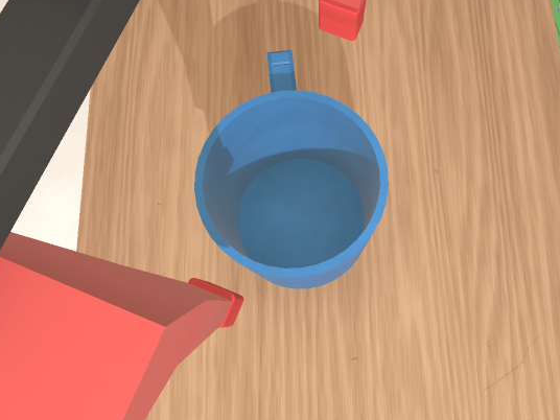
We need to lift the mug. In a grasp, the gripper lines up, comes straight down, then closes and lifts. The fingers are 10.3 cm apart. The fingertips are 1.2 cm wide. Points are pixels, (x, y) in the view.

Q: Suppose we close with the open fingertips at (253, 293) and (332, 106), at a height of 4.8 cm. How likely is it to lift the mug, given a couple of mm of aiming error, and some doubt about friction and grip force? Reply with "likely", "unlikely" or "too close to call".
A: likely
